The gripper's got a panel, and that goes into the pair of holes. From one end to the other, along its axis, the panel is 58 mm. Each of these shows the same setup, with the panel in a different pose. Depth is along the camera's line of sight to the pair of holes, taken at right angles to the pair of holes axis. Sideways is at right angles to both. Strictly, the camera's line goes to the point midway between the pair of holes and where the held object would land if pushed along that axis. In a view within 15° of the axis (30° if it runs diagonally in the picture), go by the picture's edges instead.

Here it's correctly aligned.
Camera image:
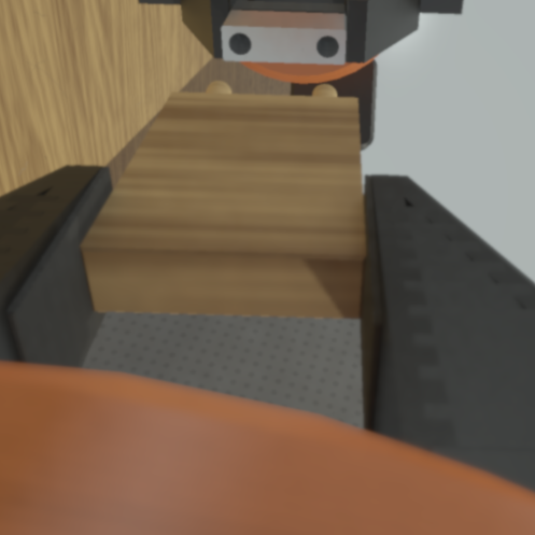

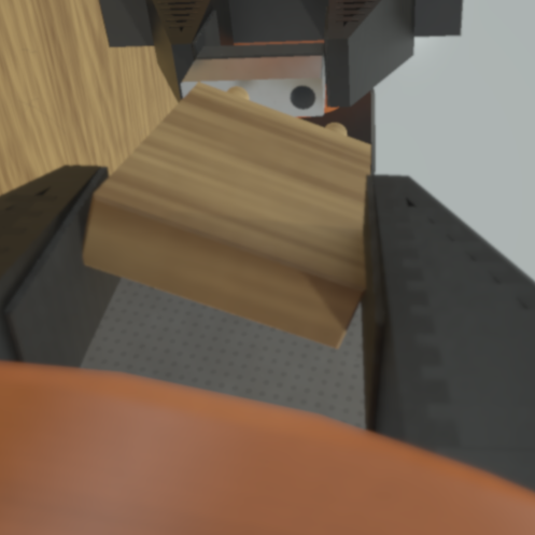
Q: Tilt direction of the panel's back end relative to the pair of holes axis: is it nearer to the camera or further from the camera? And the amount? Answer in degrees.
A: 5° nearer
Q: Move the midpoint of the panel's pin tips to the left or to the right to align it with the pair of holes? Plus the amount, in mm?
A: 7.1 mm left
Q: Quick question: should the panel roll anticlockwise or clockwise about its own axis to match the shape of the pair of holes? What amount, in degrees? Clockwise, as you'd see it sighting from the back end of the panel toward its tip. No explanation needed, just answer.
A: 22° anticlockwise
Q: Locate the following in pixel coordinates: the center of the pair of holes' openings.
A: (253, 99)
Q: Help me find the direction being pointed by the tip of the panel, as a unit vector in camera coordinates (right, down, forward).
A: [0.06, -0.43, 0.90]

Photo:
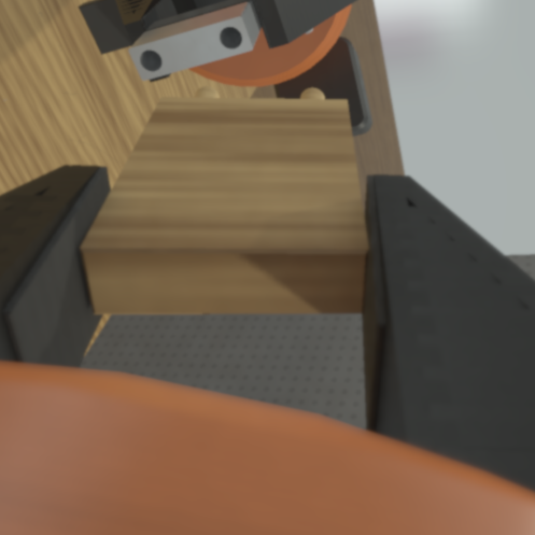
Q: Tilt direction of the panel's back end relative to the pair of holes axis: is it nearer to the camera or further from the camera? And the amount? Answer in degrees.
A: 2° nearer
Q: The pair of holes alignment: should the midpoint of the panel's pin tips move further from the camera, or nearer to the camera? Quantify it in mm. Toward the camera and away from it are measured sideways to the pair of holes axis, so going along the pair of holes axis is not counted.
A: 9.9 mm further
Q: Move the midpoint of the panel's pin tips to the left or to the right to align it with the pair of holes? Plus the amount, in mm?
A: 17.0 mm left
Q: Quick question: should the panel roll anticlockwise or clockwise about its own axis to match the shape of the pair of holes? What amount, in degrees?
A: 18° anticlockwise
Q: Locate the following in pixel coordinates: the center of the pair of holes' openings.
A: (190, 49)
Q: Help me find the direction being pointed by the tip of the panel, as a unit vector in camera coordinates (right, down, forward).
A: [-0.04, -0.50, 0.87]

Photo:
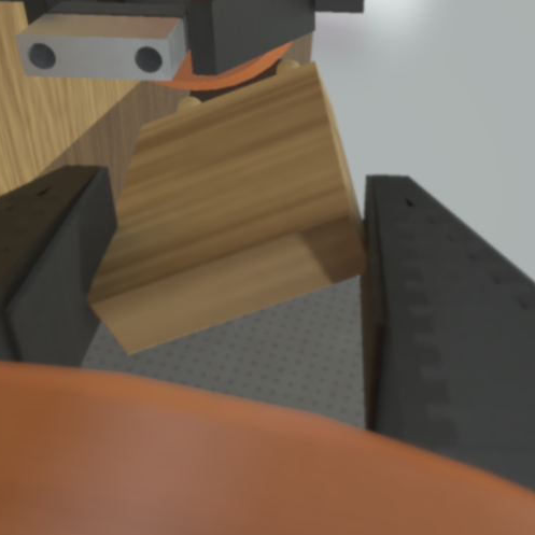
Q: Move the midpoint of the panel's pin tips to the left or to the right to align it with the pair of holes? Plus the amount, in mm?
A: 24.9 mm left
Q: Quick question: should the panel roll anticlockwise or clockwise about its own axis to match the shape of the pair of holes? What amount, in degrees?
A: 21° clockwise
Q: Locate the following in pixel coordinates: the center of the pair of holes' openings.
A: (95, 58)
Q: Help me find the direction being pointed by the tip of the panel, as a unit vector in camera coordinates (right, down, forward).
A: [-0.11, -0.53, 0.84]

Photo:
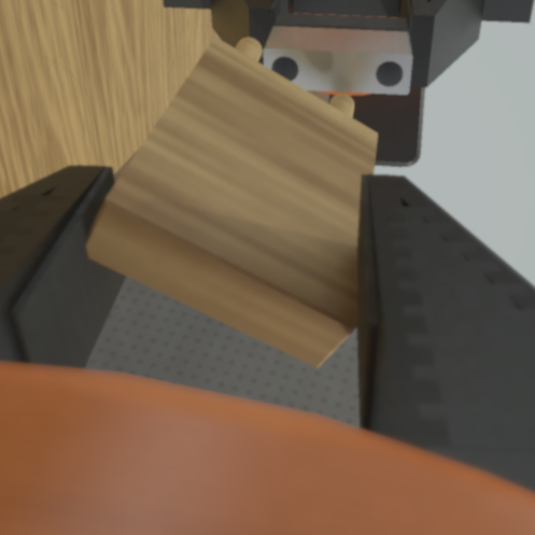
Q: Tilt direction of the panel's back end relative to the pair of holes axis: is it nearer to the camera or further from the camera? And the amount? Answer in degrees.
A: 4° further
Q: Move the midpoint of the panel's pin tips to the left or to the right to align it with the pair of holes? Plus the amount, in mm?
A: 7.3 mm right
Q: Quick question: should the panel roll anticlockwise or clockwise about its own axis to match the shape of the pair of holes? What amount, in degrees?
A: 30° anticlockwise
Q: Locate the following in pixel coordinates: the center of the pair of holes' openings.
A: (337, 71)
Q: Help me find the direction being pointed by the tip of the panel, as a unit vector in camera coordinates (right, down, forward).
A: [0.11, -0.58, 0.81]

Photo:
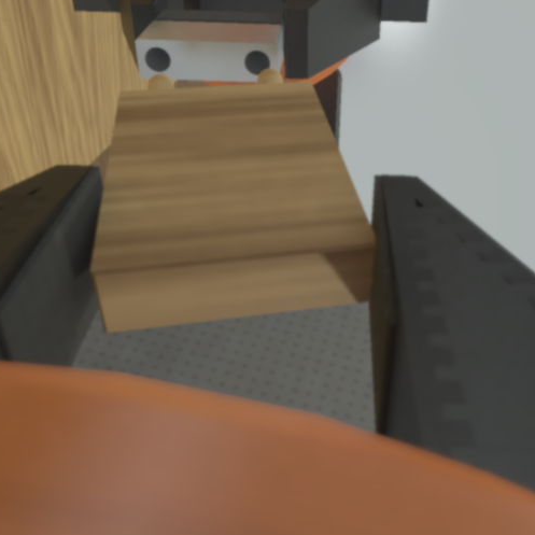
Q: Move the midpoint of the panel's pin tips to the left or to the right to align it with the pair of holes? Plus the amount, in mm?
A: 3.1 mm left
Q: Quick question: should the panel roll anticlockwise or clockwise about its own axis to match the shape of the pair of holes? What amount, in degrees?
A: 0°
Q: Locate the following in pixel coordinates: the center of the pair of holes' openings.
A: (207, 61)
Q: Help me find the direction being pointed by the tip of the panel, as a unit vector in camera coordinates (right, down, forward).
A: [-0.20, -0.55, 0.81]
